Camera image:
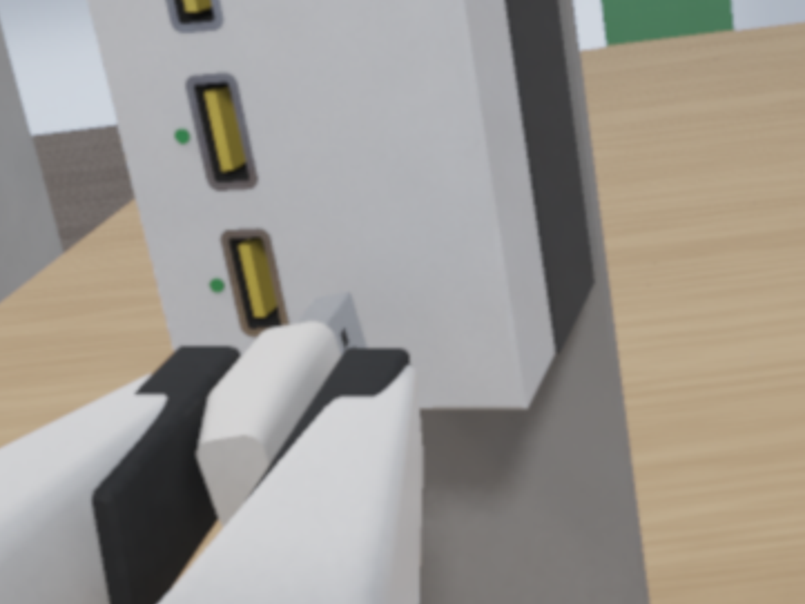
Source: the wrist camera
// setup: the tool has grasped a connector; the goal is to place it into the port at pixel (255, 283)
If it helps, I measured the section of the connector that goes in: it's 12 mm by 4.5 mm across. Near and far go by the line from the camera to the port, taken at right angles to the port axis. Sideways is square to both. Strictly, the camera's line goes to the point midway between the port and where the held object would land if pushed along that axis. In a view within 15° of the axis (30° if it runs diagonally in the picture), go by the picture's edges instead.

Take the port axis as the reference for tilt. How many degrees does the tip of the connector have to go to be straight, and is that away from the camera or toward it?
6°, toward the camera
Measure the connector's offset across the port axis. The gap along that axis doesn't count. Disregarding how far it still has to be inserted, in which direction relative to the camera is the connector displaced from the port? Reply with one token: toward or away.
toward
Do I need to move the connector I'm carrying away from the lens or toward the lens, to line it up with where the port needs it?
I need to move it away from the lens.
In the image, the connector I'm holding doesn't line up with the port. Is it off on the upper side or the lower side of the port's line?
lower
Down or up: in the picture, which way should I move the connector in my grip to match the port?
up
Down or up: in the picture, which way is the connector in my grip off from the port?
down
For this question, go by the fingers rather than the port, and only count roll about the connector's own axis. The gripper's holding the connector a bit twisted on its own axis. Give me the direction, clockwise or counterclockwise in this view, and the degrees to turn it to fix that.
Clockwise, 11°
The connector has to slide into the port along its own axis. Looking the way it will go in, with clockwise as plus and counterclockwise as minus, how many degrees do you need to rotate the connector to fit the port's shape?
+6°
